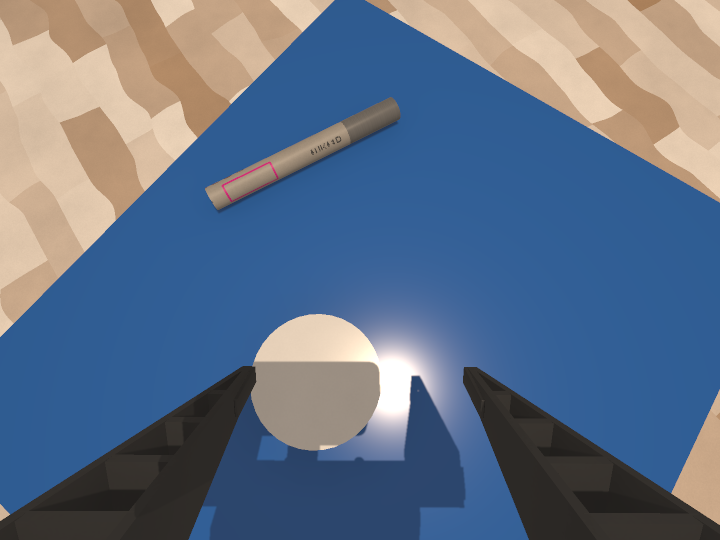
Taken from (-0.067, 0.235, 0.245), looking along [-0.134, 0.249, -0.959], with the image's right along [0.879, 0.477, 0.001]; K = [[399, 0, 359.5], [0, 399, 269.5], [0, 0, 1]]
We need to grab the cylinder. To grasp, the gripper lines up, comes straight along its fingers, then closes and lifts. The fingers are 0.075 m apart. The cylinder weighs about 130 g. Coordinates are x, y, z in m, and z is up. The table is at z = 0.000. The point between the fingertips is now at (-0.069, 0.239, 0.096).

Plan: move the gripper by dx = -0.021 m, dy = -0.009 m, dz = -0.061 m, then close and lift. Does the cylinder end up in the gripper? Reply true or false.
true

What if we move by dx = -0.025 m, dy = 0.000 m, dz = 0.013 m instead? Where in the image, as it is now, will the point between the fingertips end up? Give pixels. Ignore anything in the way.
(294, 336)

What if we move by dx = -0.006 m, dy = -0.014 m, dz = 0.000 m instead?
(325, 401)
